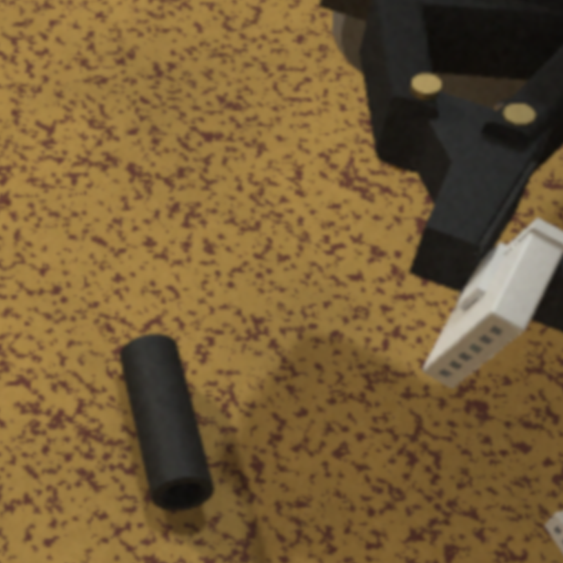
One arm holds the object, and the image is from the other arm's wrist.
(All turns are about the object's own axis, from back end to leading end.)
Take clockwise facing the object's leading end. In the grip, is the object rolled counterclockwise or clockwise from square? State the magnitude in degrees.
Clockwise, 17°
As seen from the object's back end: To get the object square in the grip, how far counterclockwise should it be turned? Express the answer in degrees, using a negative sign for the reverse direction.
-17
